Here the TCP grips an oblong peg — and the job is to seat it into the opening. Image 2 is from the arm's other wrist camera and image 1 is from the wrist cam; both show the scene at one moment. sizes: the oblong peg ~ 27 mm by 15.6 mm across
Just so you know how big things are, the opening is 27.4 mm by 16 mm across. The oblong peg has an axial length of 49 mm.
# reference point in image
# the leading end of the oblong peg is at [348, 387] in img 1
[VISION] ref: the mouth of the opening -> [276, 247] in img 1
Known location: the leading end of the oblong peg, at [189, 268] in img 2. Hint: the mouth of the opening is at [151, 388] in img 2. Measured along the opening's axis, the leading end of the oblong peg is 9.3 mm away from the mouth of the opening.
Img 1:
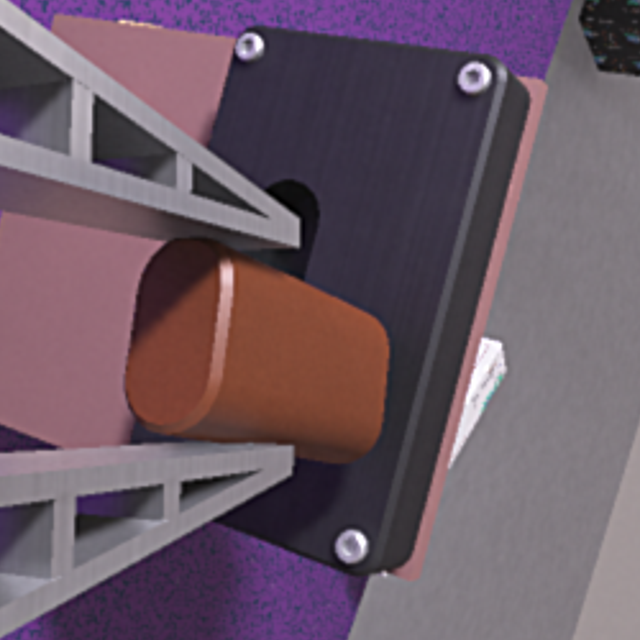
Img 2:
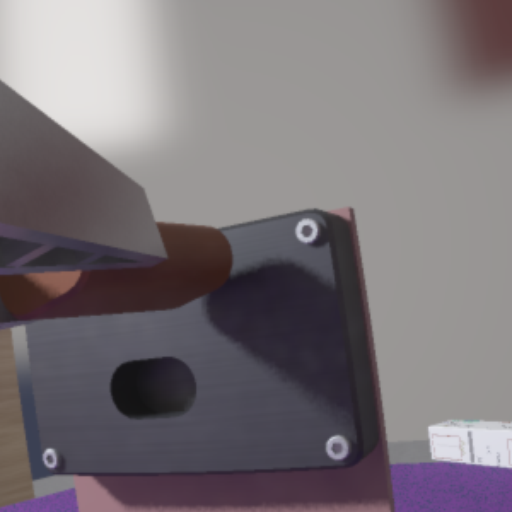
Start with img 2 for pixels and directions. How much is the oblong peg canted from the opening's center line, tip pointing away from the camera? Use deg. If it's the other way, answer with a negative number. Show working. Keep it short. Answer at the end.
Tip at [189, 268]
20 mm back along its center line: [135, 268]
If it were straight, that would be at [142, 266]
The difference has a component of 7.4 px further from the camera
At about 3.85 px/mm, that's 7.4 / 3.85 = 1.9 mm
Its back end leans asin(1.9 / 20) = 5° that way, so its tip points nearer to the camera
Final answer: -5
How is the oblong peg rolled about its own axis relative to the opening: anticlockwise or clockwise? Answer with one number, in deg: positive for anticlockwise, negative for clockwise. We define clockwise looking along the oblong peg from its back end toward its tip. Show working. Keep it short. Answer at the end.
Across its tip, its midline runs from [180, 242] to [197, 294]
Matched to the opening, that would run from [185, 240] to [192, 296]
So it's rolled about 13° anticlockwise
Final answer: +13
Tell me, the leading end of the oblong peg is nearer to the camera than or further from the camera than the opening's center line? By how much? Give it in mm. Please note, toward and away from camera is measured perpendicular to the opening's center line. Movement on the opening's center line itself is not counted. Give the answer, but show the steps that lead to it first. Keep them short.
Img 2: tip at [189, 268], opening at [151, 388]
Img 1: tip at [348, 387], opening at [276, 247]
Let g be the gap along the axis, d the offset away from img 2's camera, and s the offset downward in img 2
s ≈ -29.0 mm
In img 2 it looks -15.1 mm out along the axis: 0.56 g + 0.82 d + 0.11 s = -15.1
In img 1 it looks 19.2 mm across the axis (down is positive): -1.0 d + 0.05 s = 19.2
Solving: g = 9.0 mm, d = -20.6 mm
Final answer: nearer, 20.6 mm
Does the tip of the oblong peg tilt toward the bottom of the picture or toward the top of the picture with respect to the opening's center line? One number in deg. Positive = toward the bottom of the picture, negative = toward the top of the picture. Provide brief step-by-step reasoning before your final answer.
Tip at [189, 268]
20 mm back along its center line: [135, 268]
If it were straight, that would be at [142, 266]
The difference has a component of 0.8 px toward the bottom of the picture
At about 4.61 px/mm, that's 0.8 / 4.61 = 0.2 mm
Its back end leans asin(0.2 / 20) = 1° that way, so its tip points toward the top of the picture
Final answer: -1
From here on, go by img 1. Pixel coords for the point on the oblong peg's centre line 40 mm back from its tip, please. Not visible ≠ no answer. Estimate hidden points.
[212, 343]
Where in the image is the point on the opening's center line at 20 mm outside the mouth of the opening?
[214, 226]
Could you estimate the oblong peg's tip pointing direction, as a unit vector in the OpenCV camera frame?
[0.38, 0.21, 0.90]
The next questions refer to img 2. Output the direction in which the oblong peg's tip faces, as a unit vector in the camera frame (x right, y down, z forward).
[0.54, 0.02, 0.84]
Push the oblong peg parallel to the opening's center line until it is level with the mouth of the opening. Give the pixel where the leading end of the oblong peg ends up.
[207, 269]
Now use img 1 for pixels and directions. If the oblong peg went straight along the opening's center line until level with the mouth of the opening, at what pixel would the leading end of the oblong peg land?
[373, 389]
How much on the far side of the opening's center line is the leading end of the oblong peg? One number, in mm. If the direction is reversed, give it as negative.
-28.0
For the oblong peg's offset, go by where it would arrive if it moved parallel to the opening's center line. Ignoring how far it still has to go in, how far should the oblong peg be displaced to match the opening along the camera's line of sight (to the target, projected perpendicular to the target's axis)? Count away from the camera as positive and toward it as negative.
+28.0 mm
